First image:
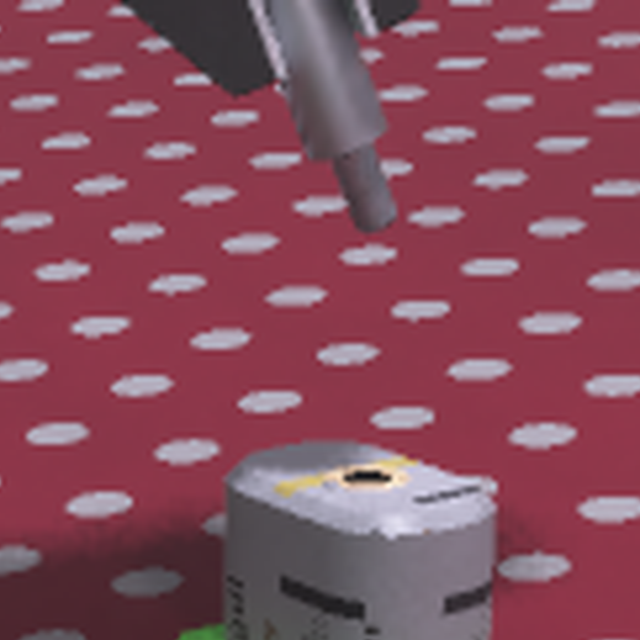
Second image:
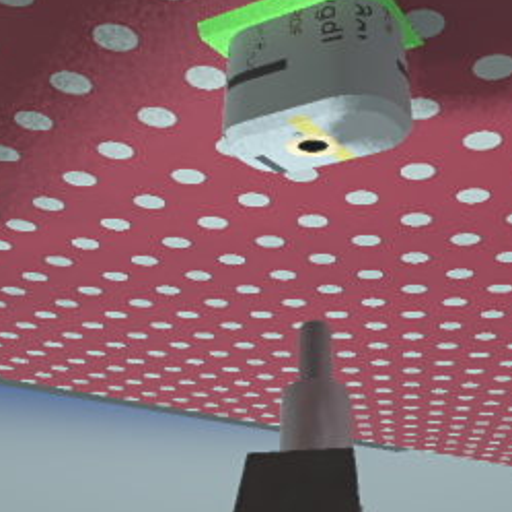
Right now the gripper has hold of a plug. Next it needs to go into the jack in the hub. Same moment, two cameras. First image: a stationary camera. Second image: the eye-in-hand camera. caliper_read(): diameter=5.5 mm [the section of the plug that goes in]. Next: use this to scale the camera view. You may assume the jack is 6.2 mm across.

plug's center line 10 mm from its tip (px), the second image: (315, 389)

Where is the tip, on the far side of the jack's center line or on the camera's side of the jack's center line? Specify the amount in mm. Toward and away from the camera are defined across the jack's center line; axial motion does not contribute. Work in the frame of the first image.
0.1 mm to the camera's side
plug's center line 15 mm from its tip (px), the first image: (335, 109)
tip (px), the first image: (378, 226)
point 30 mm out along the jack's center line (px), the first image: (372, 234)
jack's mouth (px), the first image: (367, 478)

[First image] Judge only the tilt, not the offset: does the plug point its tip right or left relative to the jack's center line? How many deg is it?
21° right

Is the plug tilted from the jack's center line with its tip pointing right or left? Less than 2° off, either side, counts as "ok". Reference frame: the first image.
right
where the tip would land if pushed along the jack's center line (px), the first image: (372, 478)
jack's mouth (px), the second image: (312, 145)
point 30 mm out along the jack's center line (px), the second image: (316, 318)
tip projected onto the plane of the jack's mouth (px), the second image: (311, 147)

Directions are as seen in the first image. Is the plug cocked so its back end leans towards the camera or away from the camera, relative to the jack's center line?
towards
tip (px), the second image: (315, 326)
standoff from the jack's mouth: 31.0 mm
